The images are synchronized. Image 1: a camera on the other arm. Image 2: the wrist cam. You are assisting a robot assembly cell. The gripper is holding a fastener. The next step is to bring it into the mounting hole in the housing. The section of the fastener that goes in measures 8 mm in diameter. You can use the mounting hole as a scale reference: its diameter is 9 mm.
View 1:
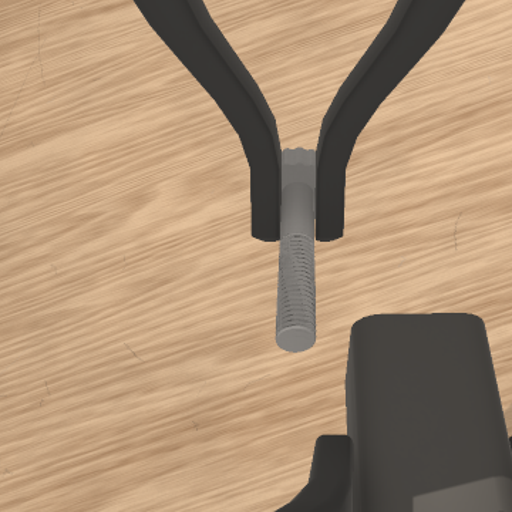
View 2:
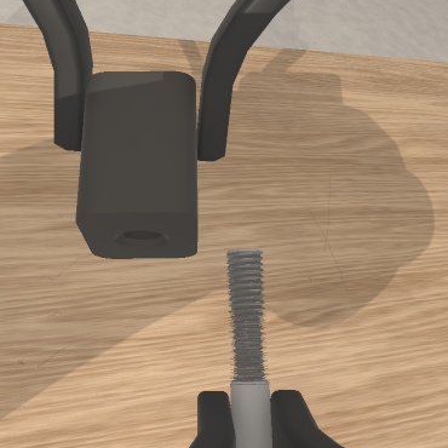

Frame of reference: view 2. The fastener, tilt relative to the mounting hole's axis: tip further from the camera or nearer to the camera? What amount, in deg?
8.2 degrees nearer
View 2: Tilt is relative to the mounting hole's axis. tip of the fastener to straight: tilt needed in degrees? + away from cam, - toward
+8.2°
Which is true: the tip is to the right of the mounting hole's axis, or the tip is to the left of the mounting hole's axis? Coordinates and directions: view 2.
right
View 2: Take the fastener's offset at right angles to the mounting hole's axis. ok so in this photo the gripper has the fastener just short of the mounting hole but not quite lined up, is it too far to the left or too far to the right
too far to the right
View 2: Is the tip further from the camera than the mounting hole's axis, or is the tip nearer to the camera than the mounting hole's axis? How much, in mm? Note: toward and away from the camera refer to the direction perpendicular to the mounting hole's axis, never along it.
2.0 mm nearer
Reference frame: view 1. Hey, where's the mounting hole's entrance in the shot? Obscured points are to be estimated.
(410, 359)
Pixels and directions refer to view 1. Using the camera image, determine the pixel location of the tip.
(295, 340)
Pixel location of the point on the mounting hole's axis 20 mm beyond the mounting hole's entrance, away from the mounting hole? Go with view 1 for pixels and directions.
(400, 274)
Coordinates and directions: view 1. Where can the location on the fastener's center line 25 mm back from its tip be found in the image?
(297, 249)
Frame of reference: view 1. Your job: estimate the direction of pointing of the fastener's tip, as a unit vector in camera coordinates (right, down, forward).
[0.08, 0.61, -0.79]
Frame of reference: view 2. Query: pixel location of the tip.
(244, 251)
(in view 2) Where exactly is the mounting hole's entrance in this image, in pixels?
(141, 240)
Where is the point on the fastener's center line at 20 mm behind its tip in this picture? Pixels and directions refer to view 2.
(248, 350)
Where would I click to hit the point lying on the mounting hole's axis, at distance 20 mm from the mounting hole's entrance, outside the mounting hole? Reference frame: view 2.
(139, 334)
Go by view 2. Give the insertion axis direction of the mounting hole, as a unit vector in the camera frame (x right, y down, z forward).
[-0.01, -0.90, 0.43]
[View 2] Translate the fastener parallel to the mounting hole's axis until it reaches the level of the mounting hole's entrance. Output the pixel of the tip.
(243, 236)
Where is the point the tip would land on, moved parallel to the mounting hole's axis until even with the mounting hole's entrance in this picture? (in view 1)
(295, 356)
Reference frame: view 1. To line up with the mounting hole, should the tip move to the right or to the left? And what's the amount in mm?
21.8 mm right
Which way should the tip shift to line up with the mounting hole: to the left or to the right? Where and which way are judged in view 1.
right
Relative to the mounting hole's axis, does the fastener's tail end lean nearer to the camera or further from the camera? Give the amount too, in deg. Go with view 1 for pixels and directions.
8.2 degrees further
